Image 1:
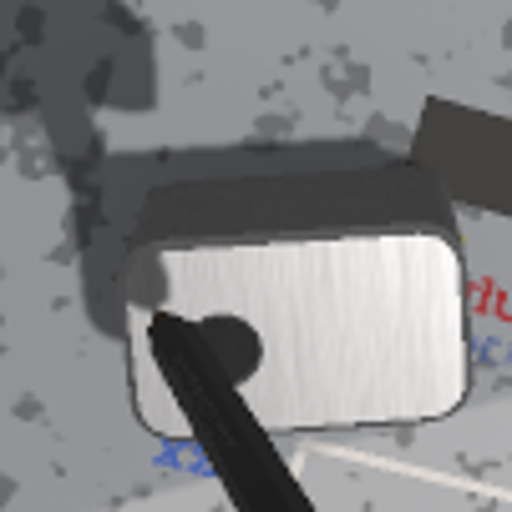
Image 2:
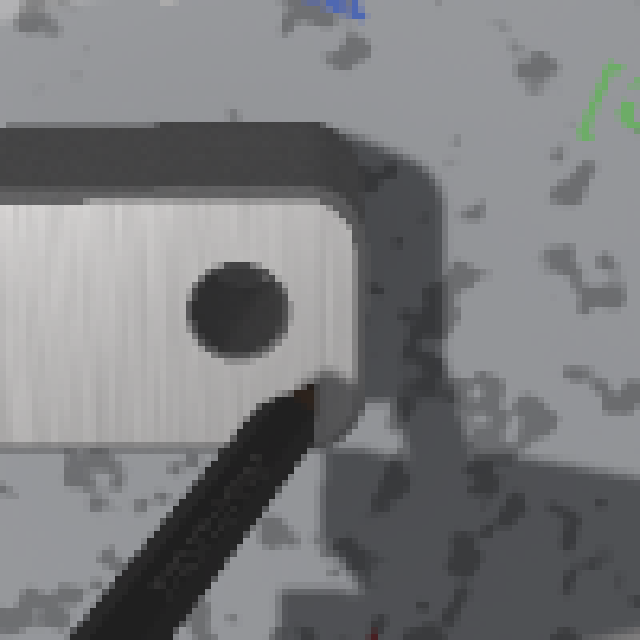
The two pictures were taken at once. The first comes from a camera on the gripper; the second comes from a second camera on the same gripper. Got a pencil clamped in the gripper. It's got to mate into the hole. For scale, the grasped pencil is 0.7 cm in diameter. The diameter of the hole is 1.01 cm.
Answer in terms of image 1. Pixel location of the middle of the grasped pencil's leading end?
(156, 311)
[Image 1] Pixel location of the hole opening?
(222, 351)
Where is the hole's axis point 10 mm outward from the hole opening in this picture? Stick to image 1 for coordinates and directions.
(218, 374)
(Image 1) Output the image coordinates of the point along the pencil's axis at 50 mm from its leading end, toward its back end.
(224, 425)
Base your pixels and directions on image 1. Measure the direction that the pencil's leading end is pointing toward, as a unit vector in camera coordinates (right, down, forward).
[-0.34, -0.24, 0.91]
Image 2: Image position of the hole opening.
(238, 312)
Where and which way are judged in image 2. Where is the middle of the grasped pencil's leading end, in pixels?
(315, 386)
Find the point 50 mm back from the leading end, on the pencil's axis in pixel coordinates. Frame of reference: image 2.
(183, 556)
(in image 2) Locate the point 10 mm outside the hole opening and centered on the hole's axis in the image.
(235, 338)
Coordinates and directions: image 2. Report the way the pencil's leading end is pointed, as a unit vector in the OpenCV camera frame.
[0.35, -0.31, 0.88]
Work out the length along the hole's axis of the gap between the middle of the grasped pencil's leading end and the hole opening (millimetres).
3.0 mm
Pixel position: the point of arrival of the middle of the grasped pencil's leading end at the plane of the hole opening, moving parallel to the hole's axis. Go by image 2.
(315, 378)
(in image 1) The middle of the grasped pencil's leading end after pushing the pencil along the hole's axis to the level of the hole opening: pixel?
(158, 305)
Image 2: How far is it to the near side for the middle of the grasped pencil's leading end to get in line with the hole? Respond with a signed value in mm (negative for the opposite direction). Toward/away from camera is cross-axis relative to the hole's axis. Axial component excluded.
7.1
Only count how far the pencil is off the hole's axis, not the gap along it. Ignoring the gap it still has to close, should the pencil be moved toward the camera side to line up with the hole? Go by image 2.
Yes
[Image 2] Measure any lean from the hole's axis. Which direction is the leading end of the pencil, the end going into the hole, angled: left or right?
right
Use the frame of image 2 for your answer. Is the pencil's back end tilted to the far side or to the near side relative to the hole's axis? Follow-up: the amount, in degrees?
far side, 1.6°
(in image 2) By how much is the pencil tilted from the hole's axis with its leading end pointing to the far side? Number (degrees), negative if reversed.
-1.6
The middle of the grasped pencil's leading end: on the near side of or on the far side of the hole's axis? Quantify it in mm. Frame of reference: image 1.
near side, 4.9 mm
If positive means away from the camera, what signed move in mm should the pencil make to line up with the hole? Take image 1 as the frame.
+4.9 mm
